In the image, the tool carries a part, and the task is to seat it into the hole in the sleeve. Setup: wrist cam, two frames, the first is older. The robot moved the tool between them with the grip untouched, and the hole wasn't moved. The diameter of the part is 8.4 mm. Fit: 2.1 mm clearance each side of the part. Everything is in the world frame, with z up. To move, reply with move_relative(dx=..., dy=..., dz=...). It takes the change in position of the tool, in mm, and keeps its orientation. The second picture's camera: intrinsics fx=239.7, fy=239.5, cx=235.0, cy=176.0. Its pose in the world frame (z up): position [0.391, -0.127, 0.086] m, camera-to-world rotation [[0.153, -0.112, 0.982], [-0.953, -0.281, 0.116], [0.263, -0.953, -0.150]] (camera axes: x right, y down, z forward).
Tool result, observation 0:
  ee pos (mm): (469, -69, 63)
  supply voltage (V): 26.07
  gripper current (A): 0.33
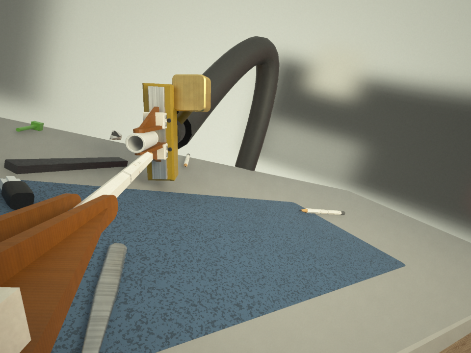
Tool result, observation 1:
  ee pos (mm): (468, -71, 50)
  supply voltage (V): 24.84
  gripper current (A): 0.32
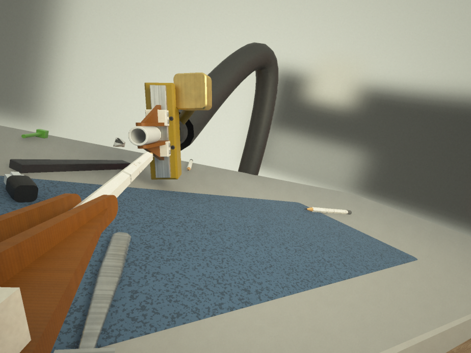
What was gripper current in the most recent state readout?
0.32 A
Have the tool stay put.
move_relative(dx=0, dy=0, dz=0)
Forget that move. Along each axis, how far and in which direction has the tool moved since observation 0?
(-1, -2, -13)
